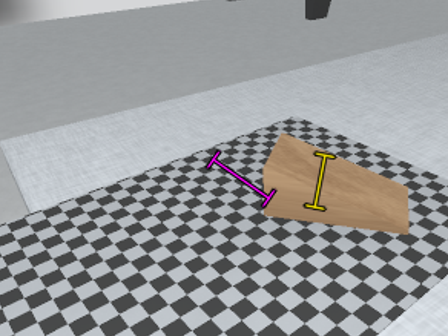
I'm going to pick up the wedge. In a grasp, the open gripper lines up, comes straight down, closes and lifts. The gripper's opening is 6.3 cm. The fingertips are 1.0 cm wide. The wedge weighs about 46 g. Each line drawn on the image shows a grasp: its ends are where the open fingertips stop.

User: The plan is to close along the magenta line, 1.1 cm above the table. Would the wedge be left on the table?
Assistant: Yes.
